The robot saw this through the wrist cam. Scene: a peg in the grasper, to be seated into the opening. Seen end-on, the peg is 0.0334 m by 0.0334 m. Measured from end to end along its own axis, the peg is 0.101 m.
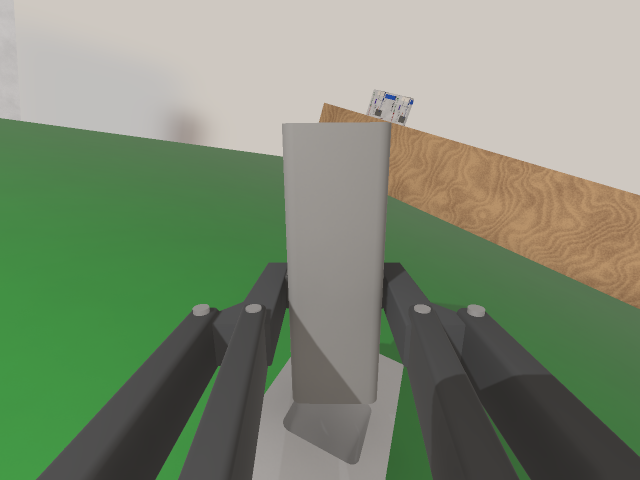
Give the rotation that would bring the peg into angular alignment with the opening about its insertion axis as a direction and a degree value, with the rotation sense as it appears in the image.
clockwise 18 deg
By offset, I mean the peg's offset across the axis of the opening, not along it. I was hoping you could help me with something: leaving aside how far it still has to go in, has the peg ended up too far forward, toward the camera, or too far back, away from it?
back
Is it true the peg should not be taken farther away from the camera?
Yes
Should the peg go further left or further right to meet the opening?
right
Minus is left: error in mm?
-4.8 mm
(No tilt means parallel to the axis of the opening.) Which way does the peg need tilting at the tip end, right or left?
Left
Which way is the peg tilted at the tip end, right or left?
Right
